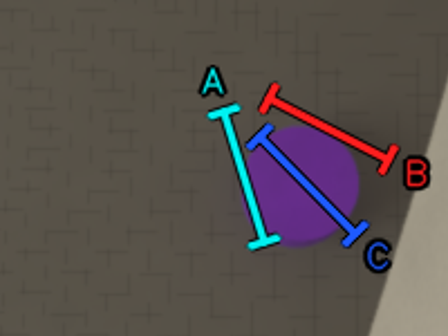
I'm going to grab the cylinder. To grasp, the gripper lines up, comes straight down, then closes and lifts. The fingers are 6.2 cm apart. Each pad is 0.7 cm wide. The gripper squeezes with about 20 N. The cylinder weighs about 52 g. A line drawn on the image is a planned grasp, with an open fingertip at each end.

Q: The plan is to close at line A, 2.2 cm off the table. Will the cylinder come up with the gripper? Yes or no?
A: No
